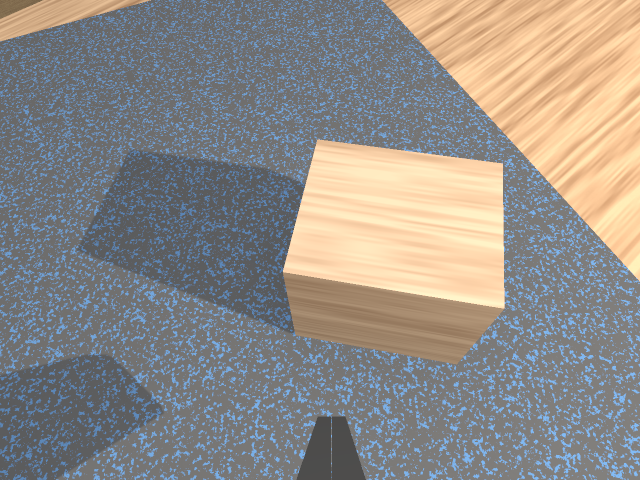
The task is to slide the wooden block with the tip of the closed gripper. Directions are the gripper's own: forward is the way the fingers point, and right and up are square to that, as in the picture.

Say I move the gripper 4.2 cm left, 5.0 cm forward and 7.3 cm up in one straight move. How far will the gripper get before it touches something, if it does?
All the way

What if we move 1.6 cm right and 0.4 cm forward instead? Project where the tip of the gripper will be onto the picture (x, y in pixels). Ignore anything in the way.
(390, 429)

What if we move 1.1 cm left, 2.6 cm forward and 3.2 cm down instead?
(297, 454)

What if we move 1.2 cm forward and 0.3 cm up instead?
(331, 399)

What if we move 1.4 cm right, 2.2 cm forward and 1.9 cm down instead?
(376, 433)

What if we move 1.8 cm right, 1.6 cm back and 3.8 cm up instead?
(422, 353)

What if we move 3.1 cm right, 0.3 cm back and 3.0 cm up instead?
(465, 351)
